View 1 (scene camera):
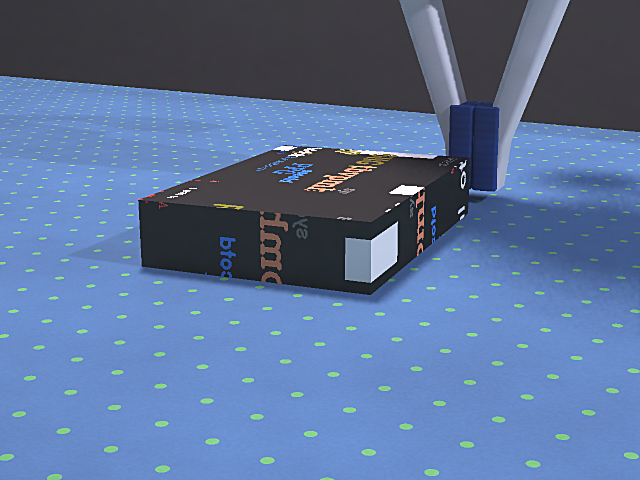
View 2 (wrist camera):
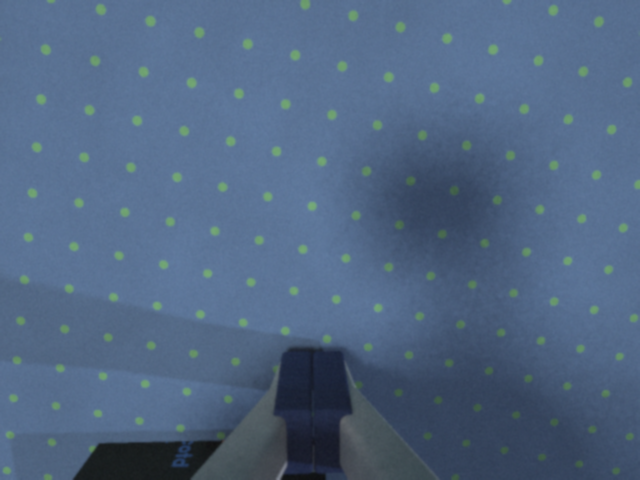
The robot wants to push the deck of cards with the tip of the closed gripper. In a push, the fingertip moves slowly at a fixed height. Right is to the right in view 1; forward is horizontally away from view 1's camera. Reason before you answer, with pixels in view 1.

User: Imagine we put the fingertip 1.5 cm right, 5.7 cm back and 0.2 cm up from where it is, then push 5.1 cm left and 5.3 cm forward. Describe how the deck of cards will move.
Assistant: Center of mass: (320, 207)
Path: (550, 216) to (378, 182)
Looking along the push, its line passes 5.1 cm right of the center of mass.
Pushing on the right turns it counterclockwise.
Answer: It slides, and turns counterclockwise by about 35° (seen from above).
